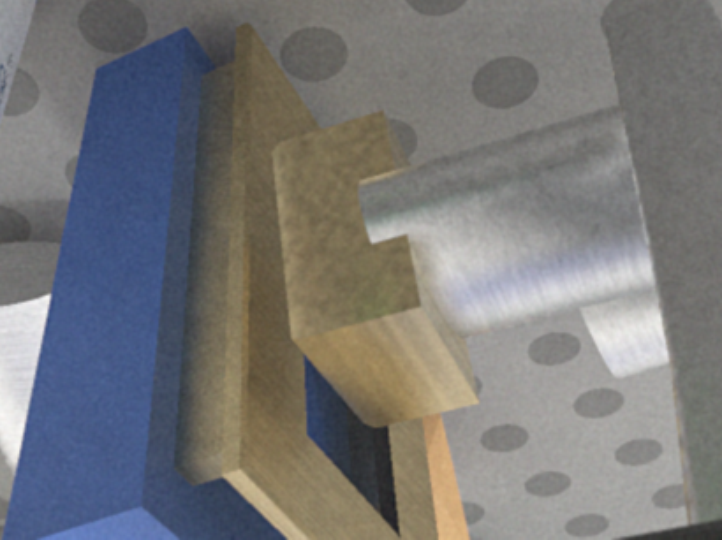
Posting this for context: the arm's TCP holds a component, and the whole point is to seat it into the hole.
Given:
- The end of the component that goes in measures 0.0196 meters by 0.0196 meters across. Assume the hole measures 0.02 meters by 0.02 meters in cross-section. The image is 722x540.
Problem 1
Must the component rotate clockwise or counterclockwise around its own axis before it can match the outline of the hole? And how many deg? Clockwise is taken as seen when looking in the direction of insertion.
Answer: 11.7 deg clockwise
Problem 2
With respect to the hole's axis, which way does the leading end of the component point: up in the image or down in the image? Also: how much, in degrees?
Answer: 4.3 deg up
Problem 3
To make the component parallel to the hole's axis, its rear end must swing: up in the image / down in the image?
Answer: Up
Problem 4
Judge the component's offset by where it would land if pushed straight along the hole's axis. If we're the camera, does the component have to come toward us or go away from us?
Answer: away from us
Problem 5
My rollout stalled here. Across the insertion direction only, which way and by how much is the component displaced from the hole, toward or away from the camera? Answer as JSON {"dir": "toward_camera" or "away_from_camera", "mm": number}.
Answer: {"dir": "toward_camera", "mm": 11.6}
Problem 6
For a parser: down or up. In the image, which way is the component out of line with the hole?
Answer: up
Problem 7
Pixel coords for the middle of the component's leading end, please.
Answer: (318, 289)
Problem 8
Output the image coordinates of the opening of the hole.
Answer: (349, 399)
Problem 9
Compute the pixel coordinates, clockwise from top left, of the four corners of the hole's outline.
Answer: (300, 265), (382, 372), (400, 538), (306, 434)
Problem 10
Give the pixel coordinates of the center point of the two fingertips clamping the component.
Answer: (697, 110)
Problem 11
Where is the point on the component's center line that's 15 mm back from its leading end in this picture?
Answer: (478, 245)
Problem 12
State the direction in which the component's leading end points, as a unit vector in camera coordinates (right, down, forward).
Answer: [-0.93, 0.29, 0.23]
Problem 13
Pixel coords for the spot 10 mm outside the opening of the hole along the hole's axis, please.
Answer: (442, 369)
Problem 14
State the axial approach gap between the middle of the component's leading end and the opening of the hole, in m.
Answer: 0.0045
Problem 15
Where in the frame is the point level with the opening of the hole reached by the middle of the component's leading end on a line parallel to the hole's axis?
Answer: (274, 305)
